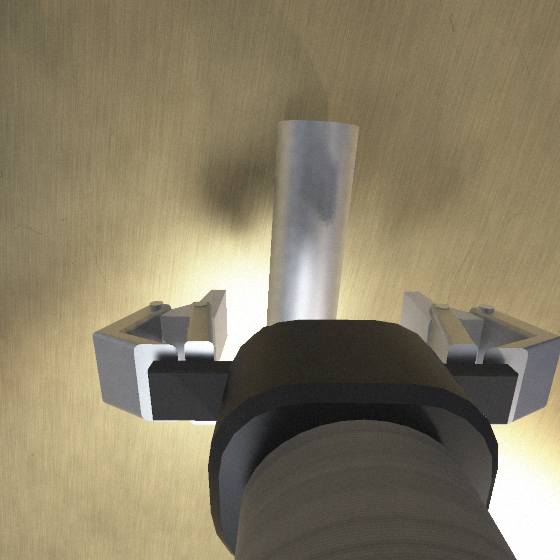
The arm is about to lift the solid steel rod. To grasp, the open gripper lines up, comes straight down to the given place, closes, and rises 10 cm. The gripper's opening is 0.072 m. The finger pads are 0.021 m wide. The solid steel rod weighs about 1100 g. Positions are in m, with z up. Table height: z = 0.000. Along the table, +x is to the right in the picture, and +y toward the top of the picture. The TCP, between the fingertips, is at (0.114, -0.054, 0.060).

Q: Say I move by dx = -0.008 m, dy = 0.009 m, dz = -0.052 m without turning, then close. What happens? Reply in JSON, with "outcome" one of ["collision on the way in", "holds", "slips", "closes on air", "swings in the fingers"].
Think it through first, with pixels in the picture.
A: Open fingertips: (225, 260) and (359, 261)
Their height above the table: 0.008 m
Way in: clear.
The fingers overlap it by 0.029 m from their tips.
Width at the pads: 0.037 m
Once gripped, the pads press on it head-on.
Weight: about 1100 g
Center of mass: (306, 263), 0.002 m horizontally from the middle of where it's gripped
The pads can hold that.
Answer: {"outcome": "holds"}
